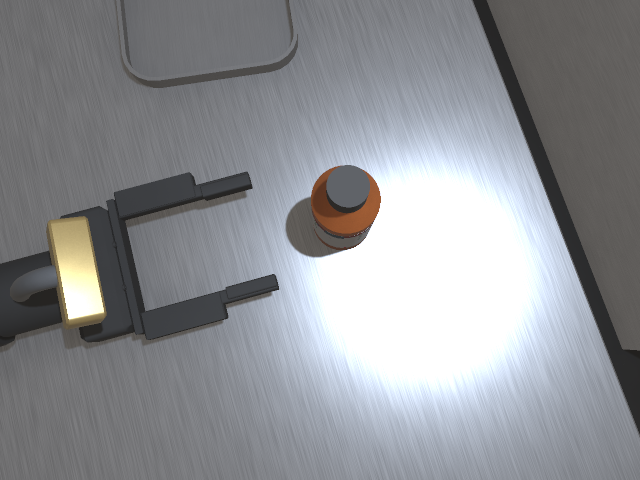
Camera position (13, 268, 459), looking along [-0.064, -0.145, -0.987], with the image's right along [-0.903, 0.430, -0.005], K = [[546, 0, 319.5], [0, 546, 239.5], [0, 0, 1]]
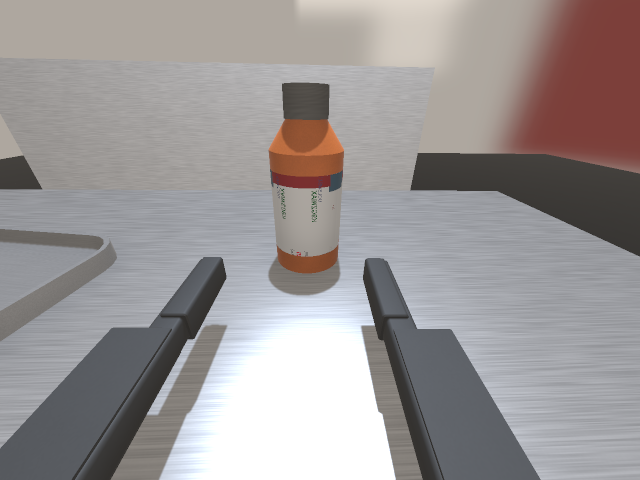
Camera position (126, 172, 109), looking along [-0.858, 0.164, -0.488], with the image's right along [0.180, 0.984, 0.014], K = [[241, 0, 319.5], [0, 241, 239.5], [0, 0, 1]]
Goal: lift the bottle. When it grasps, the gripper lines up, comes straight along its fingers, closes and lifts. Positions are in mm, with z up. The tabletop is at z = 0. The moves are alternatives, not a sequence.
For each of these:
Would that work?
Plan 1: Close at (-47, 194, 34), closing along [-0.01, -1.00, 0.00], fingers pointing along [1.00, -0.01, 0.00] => Yes.
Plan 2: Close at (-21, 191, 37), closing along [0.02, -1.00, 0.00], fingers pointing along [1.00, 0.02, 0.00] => Yes.
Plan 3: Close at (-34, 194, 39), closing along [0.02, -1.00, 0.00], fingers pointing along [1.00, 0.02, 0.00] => Yes.
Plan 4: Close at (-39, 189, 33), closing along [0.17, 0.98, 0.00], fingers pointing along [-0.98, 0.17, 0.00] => Yes.
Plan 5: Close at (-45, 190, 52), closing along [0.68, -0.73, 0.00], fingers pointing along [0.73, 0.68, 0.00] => Yes.
